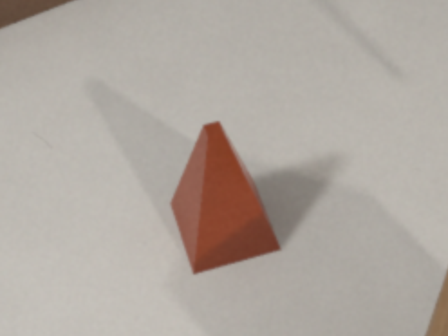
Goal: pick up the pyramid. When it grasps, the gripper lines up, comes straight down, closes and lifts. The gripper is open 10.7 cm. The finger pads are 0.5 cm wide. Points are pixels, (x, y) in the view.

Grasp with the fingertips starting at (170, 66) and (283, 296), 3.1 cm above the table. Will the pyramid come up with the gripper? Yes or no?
Yes
